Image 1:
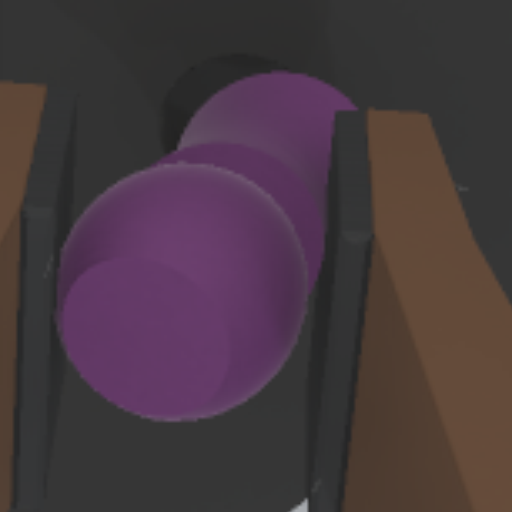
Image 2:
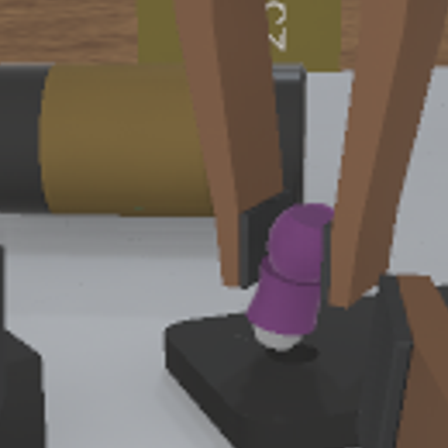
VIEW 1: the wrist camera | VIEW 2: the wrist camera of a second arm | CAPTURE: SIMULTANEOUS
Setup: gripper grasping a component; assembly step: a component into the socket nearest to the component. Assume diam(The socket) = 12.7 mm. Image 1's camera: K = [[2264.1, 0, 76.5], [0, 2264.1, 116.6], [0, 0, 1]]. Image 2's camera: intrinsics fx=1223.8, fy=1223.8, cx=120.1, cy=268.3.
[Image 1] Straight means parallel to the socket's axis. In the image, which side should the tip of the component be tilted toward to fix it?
Left

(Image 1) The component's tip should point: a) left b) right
a

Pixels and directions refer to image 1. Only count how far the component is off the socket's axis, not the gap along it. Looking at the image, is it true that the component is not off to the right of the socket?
No

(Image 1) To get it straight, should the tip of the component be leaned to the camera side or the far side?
Lean it 3° to the camera side.
